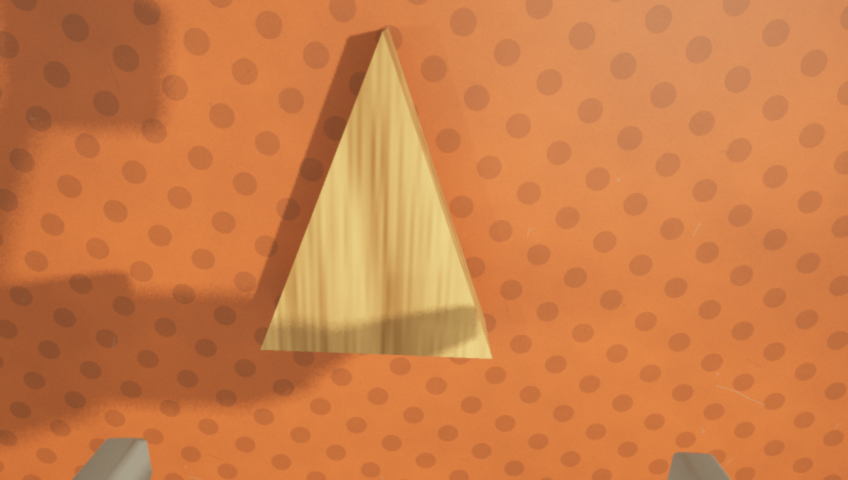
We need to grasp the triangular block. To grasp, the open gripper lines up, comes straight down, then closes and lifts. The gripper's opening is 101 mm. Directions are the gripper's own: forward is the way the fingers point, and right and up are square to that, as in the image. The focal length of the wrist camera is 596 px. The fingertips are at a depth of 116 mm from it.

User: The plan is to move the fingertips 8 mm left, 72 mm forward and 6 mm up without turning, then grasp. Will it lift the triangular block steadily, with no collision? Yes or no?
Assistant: No

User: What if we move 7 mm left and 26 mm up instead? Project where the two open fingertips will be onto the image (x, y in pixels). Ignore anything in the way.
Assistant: [92, 341] and [659, 357]

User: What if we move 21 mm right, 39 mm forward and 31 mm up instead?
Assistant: [290, 236] and [718, 248]
